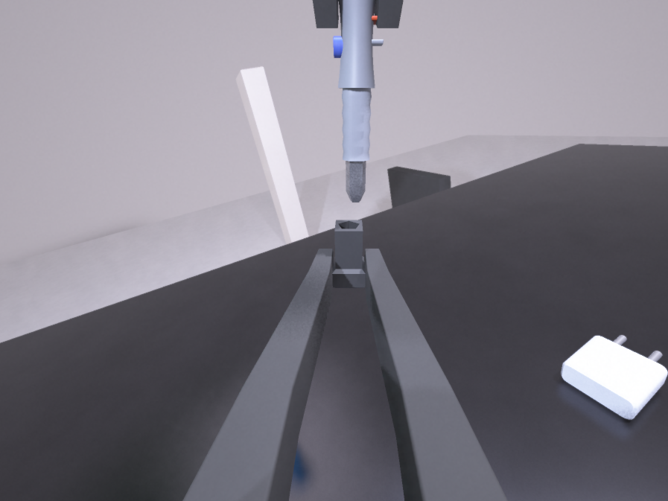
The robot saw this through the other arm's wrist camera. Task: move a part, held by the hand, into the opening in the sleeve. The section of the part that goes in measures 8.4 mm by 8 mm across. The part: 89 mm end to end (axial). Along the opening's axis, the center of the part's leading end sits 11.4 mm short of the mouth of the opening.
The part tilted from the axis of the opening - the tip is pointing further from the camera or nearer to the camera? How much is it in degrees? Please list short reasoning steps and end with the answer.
If it were straight, the part would be seen about 71° from end-on
It's seen about 71° from end-on
Its back end leans 71 - 71 = 0°
Answer: 0°
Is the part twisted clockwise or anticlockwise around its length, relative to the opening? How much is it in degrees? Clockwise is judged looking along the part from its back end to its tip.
1° anticlockwise
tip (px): (355, 201)
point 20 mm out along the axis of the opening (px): (348, 181)
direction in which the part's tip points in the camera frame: [0.00, 0.89, 0.46]
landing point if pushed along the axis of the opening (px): (355, 225)
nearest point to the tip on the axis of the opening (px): (348, 201)
